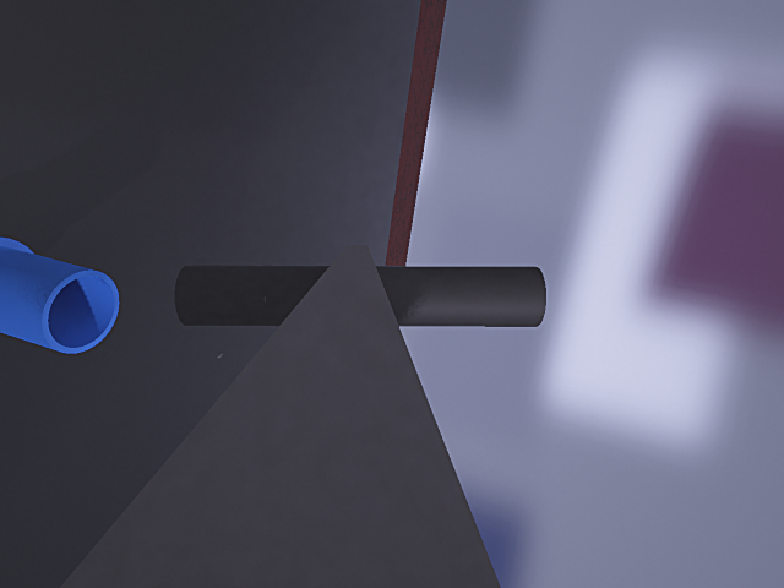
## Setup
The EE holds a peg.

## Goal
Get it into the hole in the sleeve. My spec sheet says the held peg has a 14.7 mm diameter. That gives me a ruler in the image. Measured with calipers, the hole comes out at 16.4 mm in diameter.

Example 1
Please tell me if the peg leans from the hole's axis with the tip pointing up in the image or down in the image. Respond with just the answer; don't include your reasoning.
Down

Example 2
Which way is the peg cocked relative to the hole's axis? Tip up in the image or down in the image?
Down

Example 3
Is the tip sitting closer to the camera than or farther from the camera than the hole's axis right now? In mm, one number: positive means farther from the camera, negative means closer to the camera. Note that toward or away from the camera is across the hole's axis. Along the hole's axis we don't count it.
11.4

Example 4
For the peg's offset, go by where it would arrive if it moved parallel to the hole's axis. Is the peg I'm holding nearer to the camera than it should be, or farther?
It's farther than it should be.

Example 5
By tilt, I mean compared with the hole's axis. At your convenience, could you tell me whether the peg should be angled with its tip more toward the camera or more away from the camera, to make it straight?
Away

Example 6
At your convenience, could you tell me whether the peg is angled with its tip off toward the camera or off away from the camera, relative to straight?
Toward

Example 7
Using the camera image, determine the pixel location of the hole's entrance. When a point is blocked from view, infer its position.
[83, 311]

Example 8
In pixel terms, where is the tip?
[188, 295]

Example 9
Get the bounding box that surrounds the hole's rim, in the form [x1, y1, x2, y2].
[48, 275, 114, 347]

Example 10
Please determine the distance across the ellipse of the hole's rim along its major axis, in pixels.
78 px

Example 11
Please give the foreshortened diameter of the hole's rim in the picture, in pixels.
60 px

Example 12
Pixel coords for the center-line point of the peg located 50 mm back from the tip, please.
[395, 296]

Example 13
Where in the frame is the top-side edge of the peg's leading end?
[190, 265]

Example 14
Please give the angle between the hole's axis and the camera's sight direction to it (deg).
45°

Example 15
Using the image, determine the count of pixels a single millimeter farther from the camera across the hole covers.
3.8

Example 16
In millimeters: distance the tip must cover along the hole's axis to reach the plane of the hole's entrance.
15.2 mm

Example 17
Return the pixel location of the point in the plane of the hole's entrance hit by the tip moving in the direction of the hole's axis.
[136, 281]

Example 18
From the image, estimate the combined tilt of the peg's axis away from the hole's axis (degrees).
19°

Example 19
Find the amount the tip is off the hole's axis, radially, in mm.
15.2 mm
